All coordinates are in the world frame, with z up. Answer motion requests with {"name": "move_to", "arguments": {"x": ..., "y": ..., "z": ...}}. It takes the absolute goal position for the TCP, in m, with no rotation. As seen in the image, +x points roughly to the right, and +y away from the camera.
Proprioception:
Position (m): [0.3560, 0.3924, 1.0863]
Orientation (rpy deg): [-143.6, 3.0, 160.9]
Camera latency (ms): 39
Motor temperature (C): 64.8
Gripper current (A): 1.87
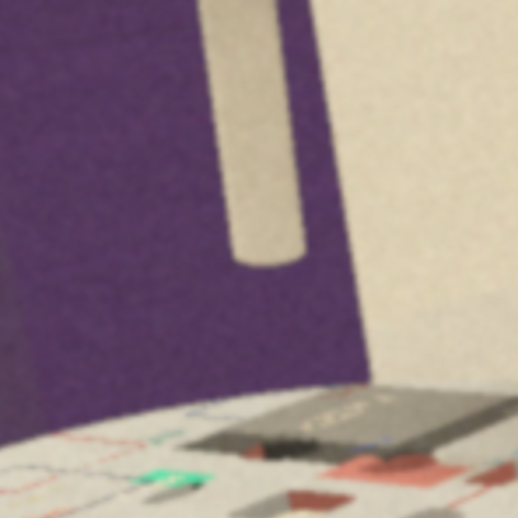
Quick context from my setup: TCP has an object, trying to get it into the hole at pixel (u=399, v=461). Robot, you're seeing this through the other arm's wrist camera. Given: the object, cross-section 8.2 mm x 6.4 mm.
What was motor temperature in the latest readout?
64.8 C
